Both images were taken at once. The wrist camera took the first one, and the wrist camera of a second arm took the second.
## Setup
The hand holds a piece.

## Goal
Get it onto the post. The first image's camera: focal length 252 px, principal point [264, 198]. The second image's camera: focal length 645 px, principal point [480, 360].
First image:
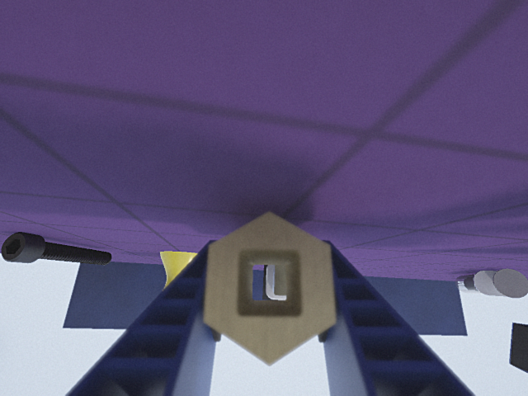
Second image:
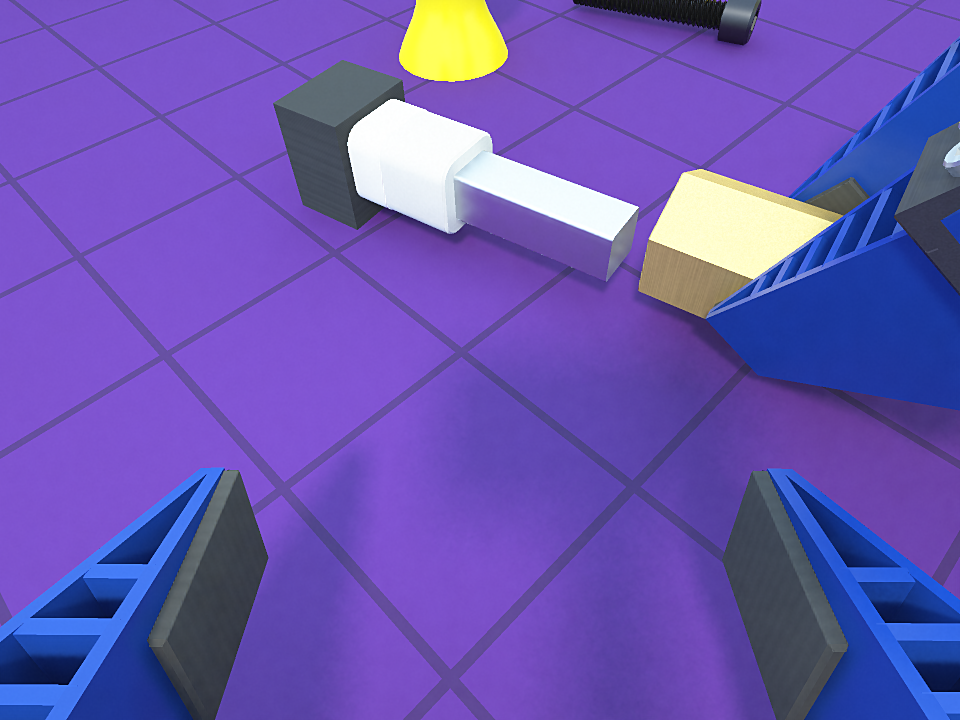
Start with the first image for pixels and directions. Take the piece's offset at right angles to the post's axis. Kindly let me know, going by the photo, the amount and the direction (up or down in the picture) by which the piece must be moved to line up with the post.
Up, 1.0 mm

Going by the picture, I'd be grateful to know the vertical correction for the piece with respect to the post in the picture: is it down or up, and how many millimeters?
Up, 1.0 mm

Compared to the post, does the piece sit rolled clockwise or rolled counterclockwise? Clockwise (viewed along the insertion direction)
counterclockwise

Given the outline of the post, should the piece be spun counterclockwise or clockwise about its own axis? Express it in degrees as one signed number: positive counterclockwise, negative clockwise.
-2

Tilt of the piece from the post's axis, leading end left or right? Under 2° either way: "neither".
neither

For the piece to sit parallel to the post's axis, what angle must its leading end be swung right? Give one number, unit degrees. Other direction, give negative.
0
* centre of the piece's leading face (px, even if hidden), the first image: [269, 282]
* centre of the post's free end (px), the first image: [289, 279]
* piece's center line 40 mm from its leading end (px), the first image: [269, 282]
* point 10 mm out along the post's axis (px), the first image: [291, 279]
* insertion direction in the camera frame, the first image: [0.02, 0.32, 0.95]
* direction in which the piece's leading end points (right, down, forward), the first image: [0.02, 0.32, 0.95]
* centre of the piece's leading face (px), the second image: [668, 229]
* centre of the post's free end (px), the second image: [622, 244]
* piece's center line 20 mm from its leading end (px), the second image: [759, 263]
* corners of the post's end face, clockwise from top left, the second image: [640, 205], [630, 250], [605, 283], [613, 238]
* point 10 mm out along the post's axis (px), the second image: [665, 261]
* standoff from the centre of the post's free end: 6.7 mm
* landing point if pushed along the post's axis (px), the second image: [640, 218]
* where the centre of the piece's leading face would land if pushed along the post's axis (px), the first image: [269, 282]

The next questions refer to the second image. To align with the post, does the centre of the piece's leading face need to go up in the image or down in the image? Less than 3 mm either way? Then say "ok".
down

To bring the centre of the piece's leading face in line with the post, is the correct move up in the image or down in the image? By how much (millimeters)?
down, 6.5 mm
